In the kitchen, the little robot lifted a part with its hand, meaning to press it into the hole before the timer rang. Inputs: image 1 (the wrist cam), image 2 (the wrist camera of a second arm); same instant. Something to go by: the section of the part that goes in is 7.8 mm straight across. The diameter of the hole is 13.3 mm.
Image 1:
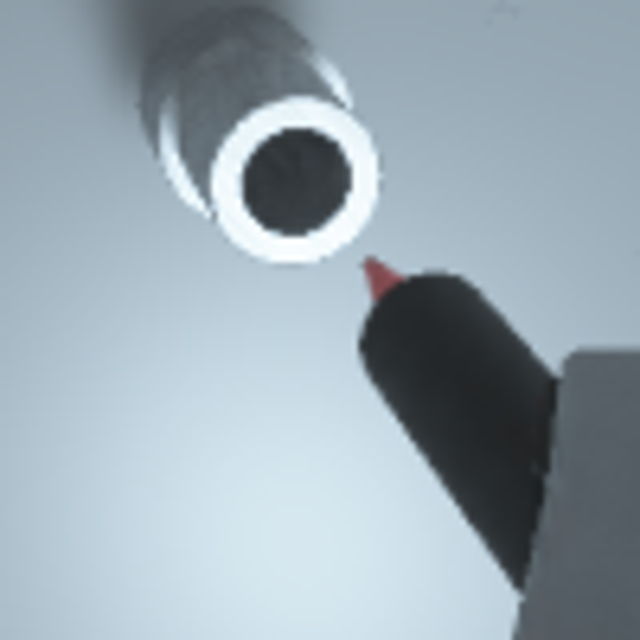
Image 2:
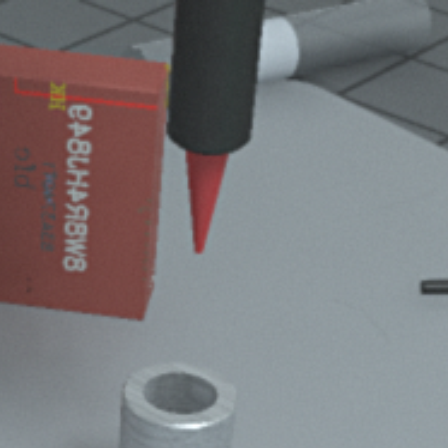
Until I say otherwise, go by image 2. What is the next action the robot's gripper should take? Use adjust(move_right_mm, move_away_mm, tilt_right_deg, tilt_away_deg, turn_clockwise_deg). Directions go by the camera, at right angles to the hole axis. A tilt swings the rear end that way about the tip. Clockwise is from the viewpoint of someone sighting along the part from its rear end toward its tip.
adjust(-1.0, -0.2, 0, 0, 0)
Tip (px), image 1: (369, 264)
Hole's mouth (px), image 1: (296, 182)
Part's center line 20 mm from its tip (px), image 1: (424, 334)
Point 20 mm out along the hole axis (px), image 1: (339, 239)
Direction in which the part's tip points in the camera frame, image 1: [-0.39, -0.31, 0.87]
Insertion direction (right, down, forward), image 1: [-0.39, -0.31, 0.87]
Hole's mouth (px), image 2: (180, 393)
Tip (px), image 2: (198, 251)
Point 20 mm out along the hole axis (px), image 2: (188, 294)
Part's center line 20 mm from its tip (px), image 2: (208, 140)
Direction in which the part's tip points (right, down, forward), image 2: [-0.03, 0.77, 0.64]
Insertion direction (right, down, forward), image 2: [-0.04, 0.77, 0.64]
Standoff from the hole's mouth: 28.3 mm
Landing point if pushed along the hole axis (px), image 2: (186, 392)
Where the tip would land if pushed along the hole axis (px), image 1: (305, 181)
